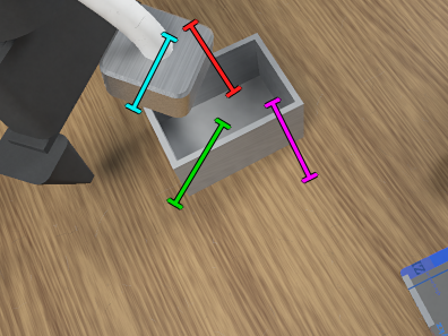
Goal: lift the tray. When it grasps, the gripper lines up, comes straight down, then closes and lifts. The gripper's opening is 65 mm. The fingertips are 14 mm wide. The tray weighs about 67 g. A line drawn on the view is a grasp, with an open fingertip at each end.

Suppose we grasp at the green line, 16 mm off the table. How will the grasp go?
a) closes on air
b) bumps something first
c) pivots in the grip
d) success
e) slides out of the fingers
d
